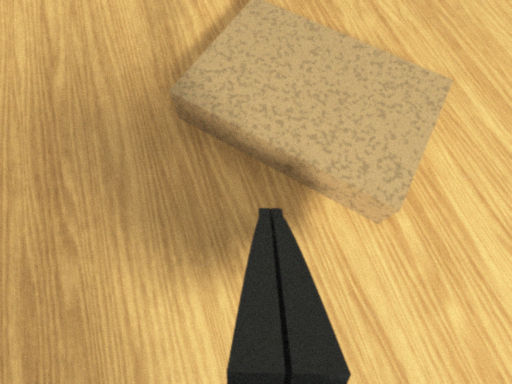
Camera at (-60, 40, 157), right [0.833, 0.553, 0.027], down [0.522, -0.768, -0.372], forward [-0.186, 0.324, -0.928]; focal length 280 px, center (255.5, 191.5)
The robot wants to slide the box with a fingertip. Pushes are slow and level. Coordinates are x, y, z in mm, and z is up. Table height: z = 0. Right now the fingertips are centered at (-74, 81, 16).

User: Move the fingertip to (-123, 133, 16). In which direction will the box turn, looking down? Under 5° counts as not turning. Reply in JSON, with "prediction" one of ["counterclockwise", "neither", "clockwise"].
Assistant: {"prediction": "clockwise"}

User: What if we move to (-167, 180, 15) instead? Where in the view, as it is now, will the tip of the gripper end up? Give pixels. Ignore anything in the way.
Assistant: (234, 36)

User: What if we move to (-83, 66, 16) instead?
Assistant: (240, 232)

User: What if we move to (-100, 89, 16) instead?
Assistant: (238, 182)

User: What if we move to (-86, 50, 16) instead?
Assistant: (215, 256)

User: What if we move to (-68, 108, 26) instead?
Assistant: (309, 178)

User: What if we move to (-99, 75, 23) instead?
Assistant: (222, 198)
